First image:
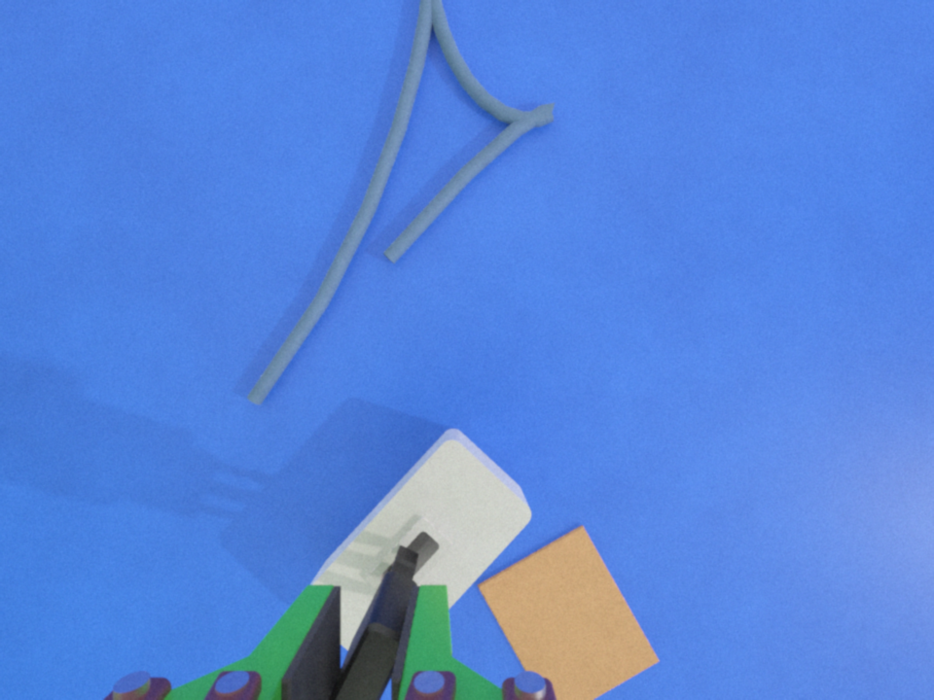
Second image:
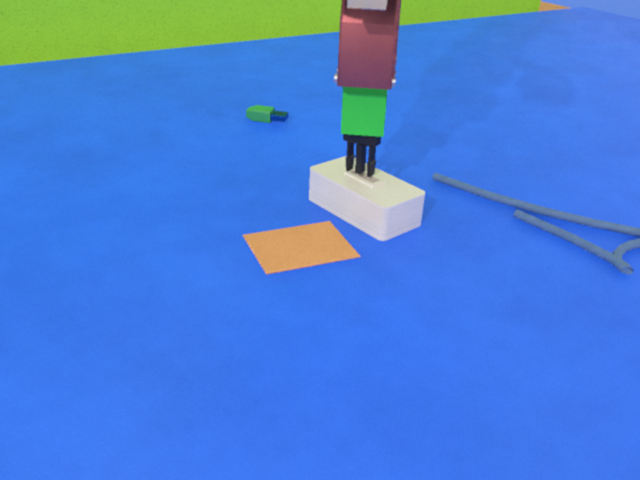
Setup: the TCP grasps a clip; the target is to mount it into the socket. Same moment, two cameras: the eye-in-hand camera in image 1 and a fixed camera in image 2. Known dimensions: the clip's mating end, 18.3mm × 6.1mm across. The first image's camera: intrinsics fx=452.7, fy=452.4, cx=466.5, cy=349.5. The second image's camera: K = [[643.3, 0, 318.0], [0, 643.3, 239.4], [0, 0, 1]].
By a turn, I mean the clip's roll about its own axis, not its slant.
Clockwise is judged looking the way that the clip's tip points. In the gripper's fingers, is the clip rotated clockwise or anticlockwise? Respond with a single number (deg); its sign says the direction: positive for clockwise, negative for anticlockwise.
26
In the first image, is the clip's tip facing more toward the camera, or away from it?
away
